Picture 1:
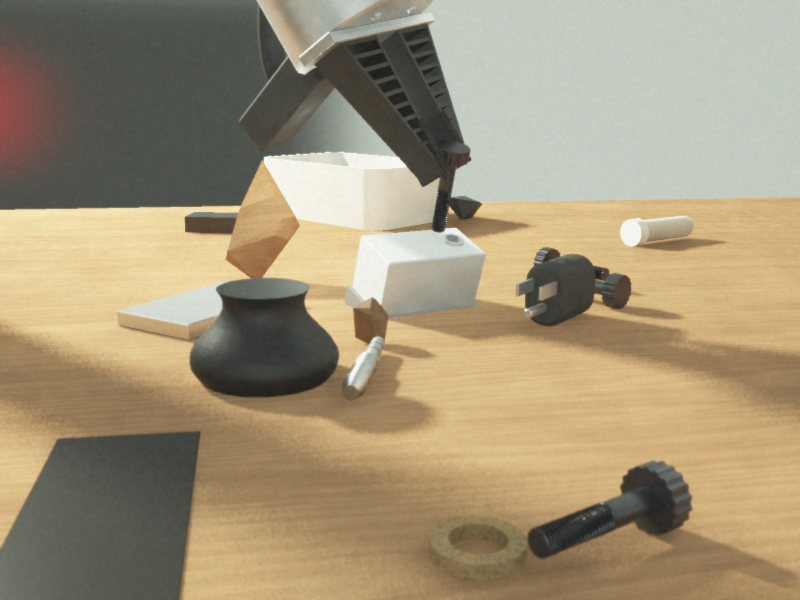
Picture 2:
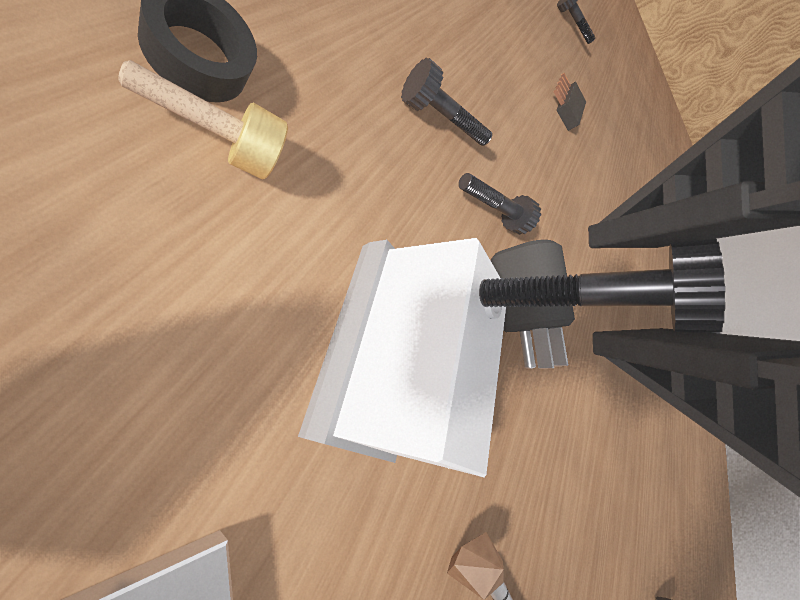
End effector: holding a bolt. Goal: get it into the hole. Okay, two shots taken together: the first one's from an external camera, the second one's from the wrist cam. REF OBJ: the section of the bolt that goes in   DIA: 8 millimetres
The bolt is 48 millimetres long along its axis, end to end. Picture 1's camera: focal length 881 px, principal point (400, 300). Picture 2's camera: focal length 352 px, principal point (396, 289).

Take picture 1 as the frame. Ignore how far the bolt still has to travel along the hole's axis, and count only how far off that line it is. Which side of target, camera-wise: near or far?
Far.

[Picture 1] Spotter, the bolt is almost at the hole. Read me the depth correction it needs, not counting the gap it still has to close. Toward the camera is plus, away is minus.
+6.1 mm

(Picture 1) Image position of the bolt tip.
(438, 229)

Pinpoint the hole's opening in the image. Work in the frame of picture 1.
(453, 238)

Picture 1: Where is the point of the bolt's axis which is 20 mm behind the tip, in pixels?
(443, 196)

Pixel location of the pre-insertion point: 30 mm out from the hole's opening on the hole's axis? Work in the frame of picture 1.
(464, 187)

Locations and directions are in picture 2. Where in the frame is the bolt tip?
(484, 293)

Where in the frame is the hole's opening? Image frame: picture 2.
(496, 298)

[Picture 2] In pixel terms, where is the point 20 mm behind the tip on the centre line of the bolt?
(562, 290)

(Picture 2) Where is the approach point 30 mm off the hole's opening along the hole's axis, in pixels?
(611, 294)

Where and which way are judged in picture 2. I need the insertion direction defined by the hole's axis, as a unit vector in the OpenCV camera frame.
[-0.83, 0.05, 0.56]

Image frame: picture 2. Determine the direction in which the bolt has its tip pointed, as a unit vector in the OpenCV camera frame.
[-0.81, 0.03, 0.58]

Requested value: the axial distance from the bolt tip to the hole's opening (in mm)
0.3 mm

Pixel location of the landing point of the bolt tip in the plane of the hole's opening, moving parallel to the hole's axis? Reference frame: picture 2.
(483, 293)

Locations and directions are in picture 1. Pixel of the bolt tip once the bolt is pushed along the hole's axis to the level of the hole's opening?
(437, 230)
